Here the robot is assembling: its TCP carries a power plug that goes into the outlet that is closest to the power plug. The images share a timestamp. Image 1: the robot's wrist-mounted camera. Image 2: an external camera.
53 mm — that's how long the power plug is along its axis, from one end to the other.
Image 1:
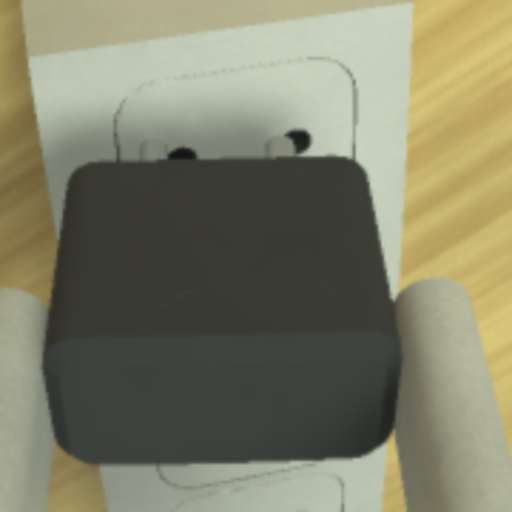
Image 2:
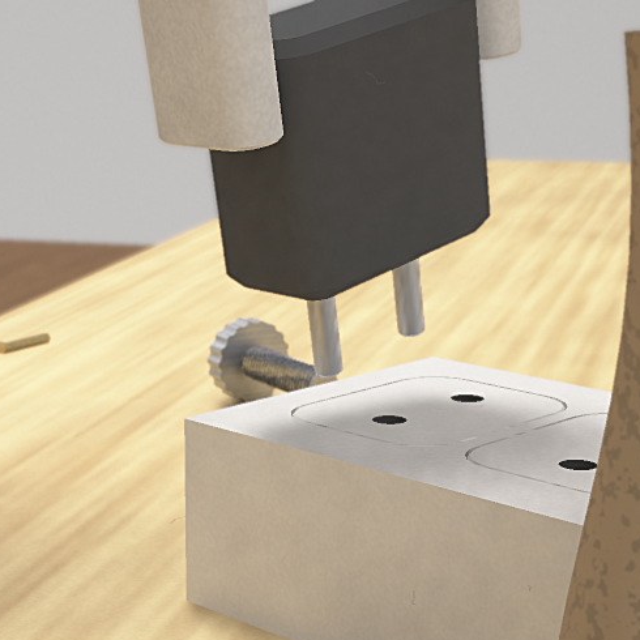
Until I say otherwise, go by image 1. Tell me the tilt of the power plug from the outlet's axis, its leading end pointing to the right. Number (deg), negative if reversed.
10
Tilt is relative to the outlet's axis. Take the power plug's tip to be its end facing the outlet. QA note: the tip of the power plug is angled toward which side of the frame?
Right
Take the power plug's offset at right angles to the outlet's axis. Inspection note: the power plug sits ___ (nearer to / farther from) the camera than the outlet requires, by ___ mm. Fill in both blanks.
Nearer to, 8.8 mm
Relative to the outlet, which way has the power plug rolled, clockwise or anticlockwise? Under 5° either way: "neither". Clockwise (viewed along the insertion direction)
neither
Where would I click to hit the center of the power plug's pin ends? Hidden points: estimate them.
(216,146)
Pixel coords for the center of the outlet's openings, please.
(239,151)
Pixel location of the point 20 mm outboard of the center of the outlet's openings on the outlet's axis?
(268,227)
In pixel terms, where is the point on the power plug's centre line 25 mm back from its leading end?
(219,256)
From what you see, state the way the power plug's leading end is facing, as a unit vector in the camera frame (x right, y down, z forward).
[-0.02, -0.51, 0.86]
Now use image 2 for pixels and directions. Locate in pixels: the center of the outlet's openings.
(429,408)
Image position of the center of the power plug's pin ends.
(371,353)
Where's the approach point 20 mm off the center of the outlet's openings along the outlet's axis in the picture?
(433,282)
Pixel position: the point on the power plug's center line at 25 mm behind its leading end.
(355,199)
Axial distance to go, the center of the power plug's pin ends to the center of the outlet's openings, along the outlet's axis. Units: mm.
8.6 mm
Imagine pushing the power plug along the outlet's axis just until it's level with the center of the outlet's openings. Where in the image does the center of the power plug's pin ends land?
(370,405)
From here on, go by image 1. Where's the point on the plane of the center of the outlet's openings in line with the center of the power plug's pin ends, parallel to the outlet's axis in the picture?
(205,116)
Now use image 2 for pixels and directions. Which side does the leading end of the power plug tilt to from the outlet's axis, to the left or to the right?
Right
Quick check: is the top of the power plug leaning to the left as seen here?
Yes.
